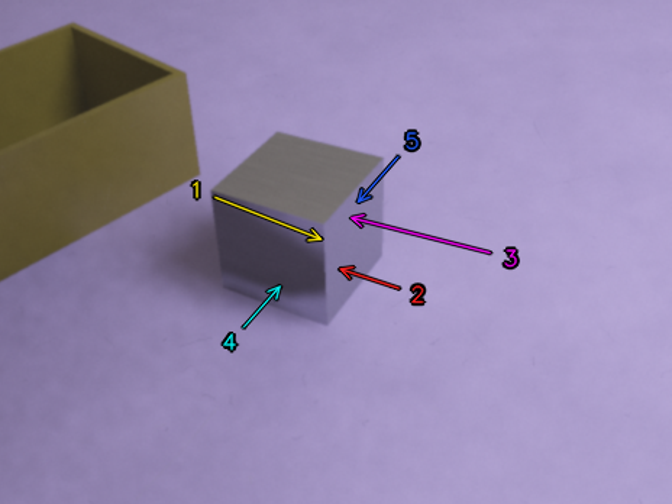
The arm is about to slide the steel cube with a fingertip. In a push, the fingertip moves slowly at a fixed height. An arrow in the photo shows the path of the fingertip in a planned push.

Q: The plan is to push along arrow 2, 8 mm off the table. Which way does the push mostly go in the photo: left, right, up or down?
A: left

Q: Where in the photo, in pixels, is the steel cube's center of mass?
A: (301, 224)

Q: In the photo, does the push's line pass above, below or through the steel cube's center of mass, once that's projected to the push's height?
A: Through it

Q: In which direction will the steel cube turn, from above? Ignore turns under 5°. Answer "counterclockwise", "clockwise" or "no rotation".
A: no rotation
